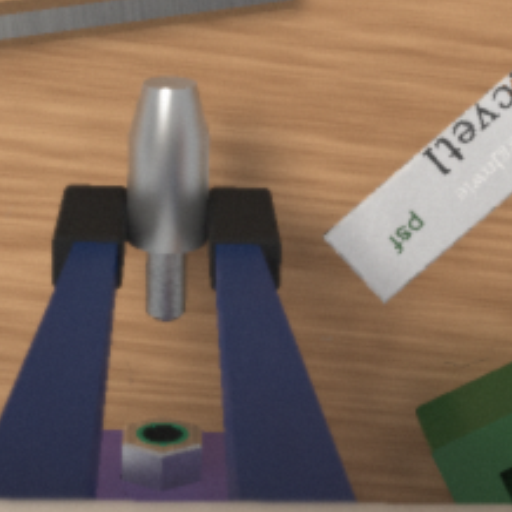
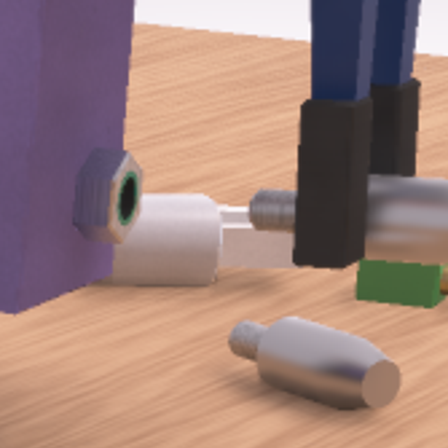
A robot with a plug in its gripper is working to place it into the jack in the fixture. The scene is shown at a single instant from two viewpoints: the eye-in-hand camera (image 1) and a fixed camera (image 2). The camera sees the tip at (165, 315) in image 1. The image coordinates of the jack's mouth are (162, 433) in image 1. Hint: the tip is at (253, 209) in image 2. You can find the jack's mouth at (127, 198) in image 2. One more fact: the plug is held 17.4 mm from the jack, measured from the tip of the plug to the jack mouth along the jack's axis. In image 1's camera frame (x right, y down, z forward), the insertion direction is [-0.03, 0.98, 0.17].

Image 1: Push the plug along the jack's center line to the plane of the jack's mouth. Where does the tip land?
(162, 435)
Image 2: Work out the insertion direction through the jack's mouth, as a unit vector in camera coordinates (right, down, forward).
[-0.84, -0.19, 0.51]
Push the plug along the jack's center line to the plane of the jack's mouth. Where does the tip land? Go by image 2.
(128, 194)
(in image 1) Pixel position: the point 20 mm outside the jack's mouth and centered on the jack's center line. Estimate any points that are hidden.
(166, 296)
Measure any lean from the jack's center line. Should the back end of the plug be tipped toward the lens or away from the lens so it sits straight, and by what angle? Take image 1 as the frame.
Away from the lens, 3°
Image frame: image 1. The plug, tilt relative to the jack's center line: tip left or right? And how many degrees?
0°
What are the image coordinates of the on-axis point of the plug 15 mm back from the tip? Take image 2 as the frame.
(365, 216)
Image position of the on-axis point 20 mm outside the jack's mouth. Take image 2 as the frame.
(271, 215)
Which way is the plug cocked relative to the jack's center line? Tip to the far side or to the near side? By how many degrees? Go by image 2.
0°
